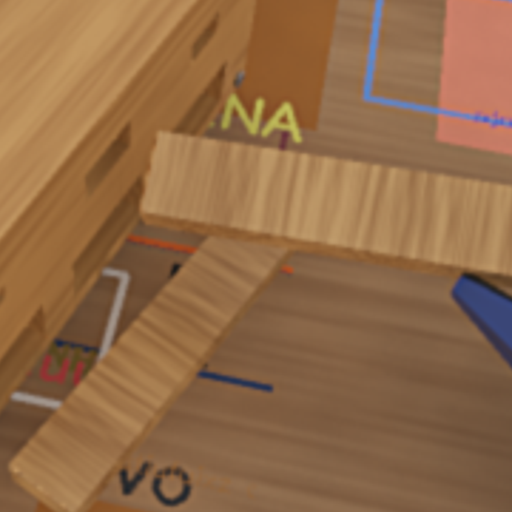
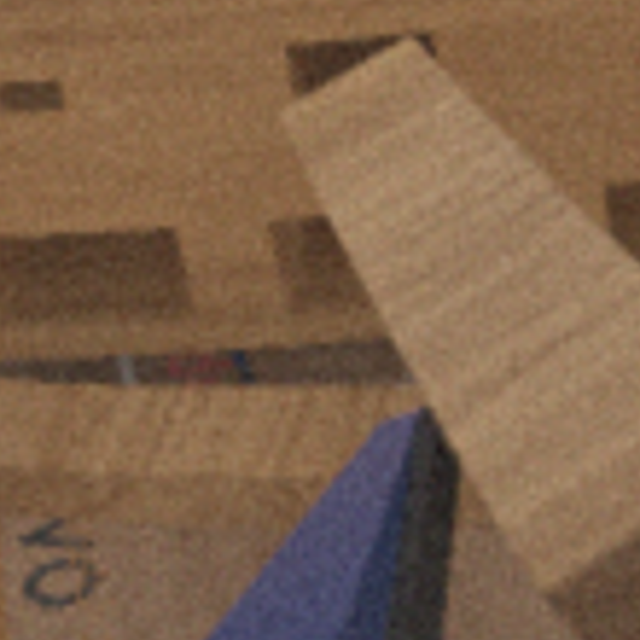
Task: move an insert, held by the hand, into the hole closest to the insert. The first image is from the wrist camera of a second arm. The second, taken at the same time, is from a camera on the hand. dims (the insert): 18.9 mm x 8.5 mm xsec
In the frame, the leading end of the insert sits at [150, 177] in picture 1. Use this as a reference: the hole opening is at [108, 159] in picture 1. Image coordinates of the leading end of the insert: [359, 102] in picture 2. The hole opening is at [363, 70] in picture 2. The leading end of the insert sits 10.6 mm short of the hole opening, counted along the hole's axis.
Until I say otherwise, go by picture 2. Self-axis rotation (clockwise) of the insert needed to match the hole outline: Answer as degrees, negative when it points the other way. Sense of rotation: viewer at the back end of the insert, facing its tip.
20
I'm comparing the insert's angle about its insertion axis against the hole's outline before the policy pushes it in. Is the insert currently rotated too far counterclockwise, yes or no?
Yes.
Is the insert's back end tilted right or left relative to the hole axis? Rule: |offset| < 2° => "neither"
Right
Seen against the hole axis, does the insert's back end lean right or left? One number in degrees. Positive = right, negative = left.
14
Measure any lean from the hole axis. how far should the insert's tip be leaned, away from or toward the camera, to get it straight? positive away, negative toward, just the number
-9°
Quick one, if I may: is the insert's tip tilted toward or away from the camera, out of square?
Away
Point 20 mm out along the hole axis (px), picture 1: [186, 196]
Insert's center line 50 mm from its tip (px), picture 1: [377, 215]
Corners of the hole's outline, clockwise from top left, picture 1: [131, 118], [130, 145], [86, 201], [85, 175]
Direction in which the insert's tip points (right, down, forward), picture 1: [-0.97, -0.19, 0.17]
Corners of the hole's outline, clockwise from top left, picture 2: [284, 45], [432, 30], [441, 94], [295, 108]
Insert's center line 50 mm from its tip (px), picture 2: [472, 258]
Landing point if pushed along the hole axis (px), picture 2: [364, 69]
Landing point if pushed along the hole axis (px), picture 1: [109, 158]
